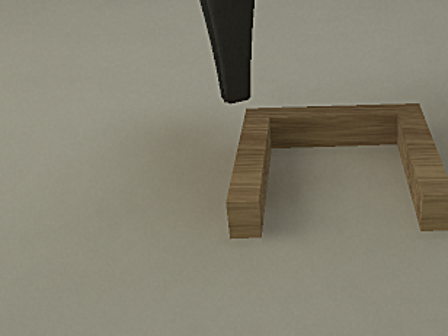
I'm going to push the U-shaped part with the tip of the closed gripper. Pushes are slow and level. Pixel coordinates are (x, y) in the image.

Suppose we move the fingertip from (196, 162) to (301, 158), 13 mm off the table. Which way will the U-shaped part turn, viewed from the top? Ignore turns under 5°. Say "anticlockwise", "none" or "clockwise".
anticlockwise
